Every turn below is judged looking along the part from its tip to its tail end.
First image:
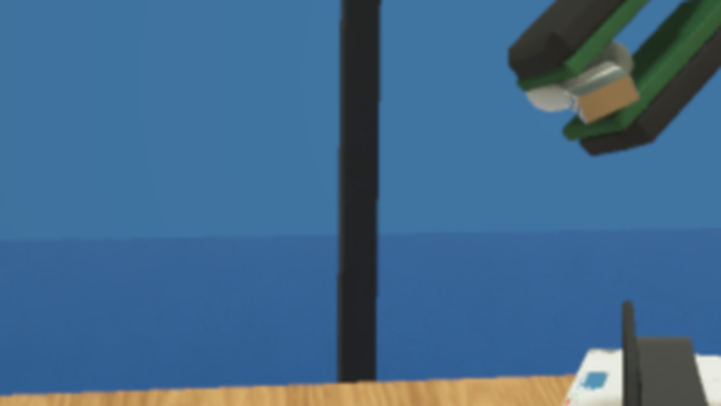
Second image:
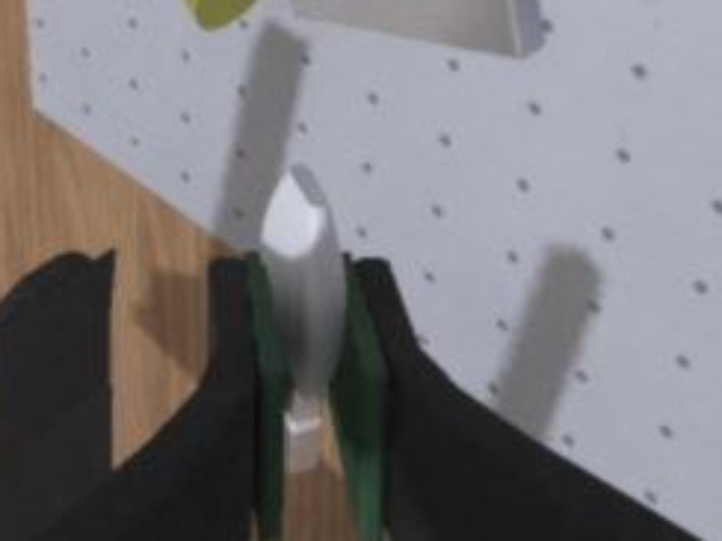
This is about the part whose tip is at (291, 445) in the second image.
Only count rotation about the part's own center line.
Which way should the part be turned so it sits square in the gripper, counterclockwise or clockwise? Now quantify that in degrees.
counterclockwise, 18 degrees
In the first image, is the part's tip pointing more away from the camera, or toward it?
toward
